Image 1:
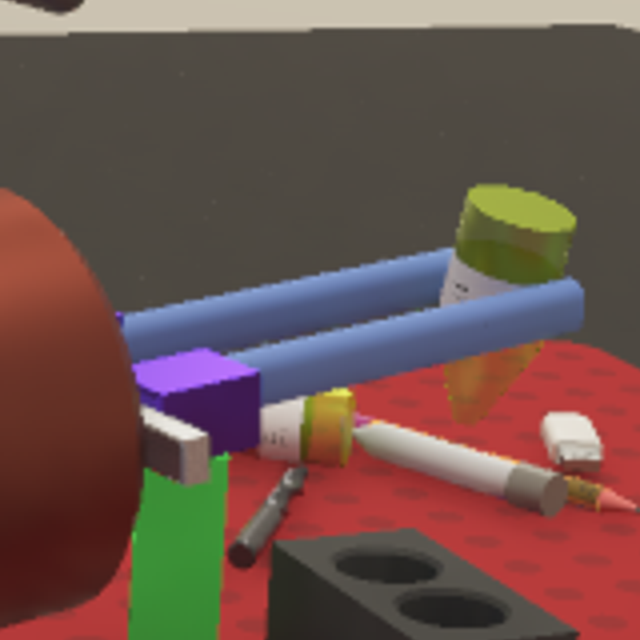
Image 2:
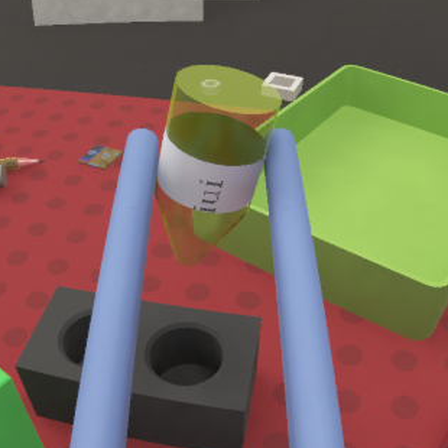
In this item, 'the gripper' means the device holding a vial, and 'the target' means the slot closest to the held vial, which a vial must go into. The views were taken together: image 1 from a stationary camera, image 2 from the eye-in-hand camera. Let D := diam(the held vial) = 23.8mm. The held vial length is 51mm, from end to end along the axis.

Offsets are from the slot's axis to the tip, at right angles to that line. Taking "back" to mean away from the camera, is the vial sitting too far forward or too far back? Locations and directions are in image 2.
too far forward
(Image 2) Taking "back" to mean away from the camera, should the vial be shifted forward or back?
back
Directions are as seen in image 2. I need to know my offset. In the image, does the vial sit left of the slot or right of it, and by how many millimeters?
Right of it, 1.7 mm
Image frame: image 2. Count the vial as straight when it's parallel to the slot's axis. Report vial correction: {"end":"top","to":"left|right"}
{"end":"top","to":"left"}
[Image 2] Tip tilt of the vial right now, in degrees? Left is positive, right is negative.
+12°
